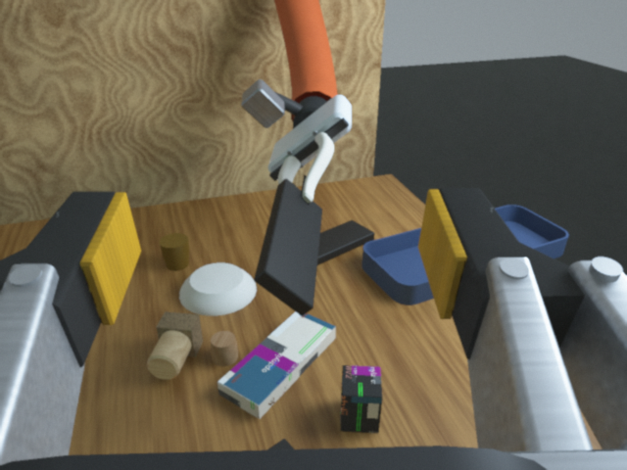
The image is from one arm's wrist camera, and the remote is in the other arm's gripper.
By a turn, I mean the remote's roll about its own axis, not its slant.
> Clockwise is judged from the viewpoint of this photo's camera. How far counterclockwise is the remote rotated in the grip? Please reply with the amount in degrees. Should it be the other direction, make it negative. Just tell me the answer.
6
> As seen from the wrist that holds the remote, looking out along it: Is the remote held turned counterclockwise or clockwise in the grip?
clockwise
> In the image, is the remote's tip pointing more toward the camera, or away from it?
toward
